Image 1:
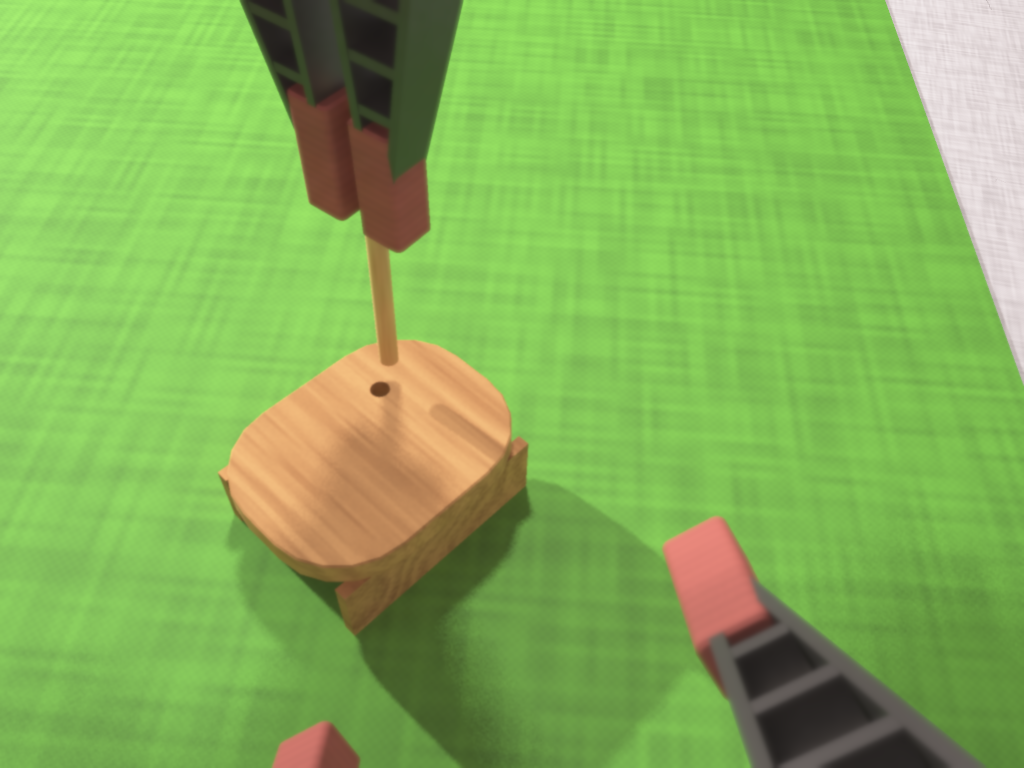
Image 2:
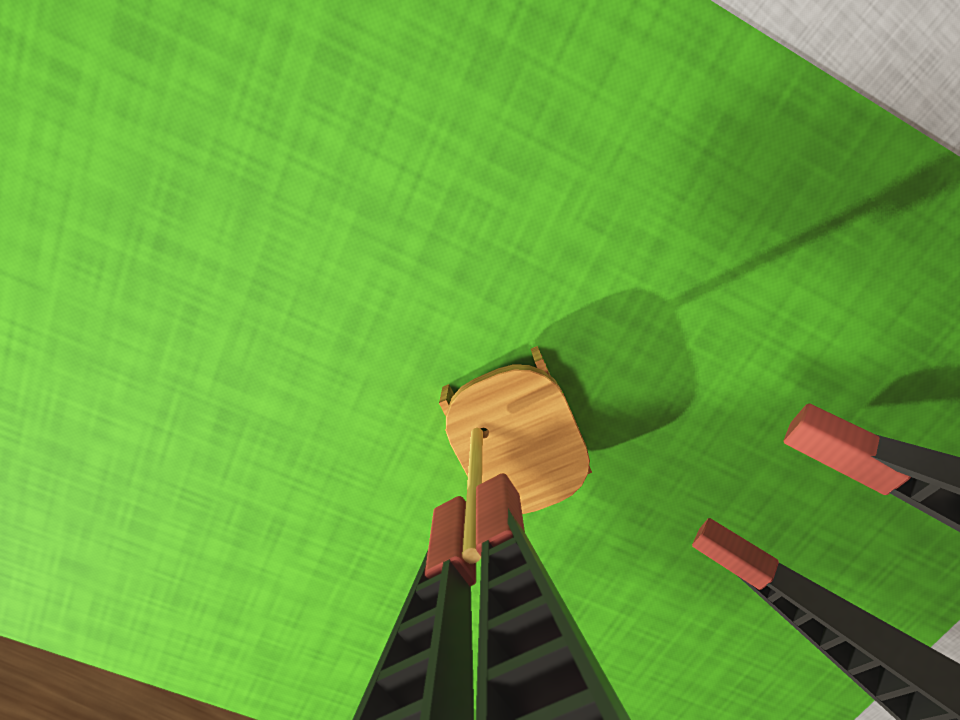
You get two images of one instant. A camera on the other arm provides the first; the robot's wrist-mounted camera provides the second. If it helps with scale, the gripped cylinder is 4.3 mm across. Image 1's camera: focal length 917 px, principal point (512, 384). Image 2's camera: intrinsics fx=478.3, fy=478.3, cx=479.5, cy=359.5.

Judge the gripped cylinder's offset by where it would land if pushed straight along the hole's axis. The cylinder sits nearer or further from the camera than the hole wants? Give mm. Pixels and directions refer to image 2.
Nearer, 3.4 mm.
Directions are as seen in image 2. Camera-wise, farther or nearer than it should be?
Nearer
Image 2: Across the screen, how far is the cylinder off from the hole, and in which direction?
2.4 mm to the left
